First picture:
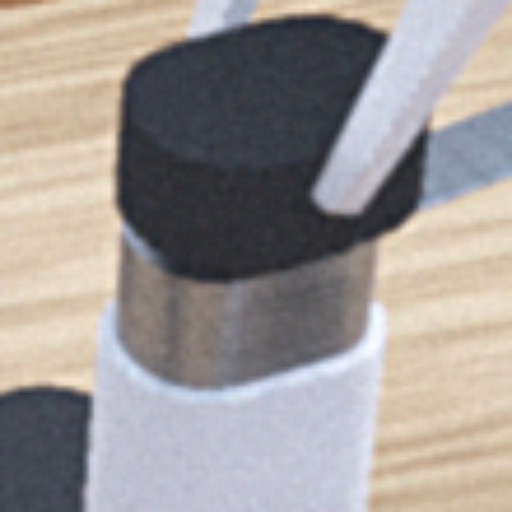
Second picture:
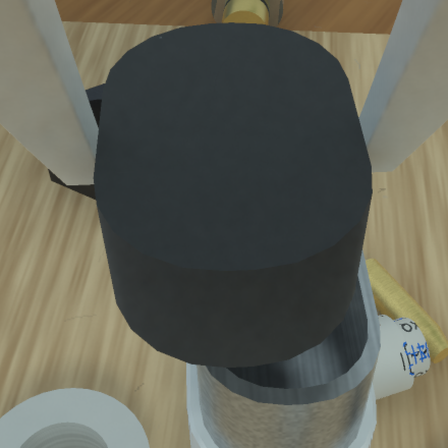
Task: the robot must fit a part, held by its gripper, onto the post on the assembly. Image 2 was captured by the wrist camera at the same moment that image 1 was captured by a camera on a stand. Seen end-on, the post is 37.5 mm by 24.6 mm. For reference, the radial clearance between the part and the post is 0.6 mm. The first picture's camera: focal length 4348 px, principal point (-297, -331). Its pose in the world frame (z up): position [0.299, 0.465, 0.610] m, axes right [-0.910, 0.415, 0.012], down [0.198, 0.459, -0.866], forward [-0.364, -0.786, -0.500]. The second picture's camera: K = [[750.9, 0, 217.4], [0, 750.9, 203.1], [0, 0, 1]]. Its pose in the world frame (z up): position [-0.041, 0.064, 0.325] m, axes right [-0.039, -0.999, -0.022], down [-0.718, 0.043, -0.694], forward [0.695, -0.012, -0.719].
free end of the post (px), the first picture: (252, 216)
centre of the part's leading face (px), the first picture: (267, 193)
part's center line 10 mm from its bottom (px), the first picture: (273, 134)
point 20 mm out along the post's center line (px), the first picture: (263, 99)
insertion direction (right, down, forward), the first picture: [-0.01, 0.87, 0.50]
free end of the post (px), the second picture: (281, 283)
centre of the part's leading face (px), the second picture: (230, 227)
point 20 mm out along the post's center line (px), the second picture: (287, 180)
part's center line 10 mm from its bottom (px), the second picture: (229, 172)
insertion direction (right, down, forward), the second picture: [0.02, 0.69, 0.72]
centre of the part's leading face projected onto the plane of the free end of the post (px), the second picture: (231, 271)
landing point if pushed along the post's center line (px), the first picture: (262, 248)

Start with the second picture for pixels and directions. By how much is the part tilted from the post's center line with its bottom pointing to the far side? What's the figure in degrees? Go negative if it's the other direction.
0

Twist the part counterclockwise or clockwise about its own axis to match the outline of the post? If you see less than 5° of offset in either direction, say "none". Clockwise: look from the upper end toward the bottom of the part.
none

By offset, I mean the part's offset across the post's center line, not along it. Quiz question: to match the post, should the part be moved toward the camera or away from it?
Toward it

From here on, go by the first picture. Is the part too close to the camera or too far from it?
Too close

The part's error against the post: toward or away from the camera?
Toward
